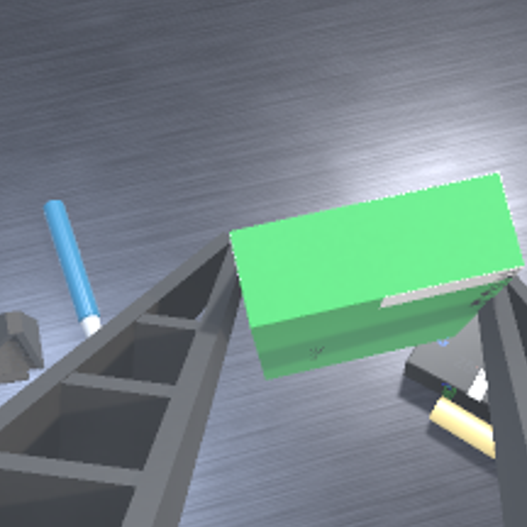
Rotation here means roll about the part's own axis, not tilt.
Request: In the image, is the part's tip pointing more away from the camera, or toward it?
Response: Away
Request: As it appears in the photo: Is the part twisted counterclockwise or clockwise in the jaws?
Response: Counterclockwise
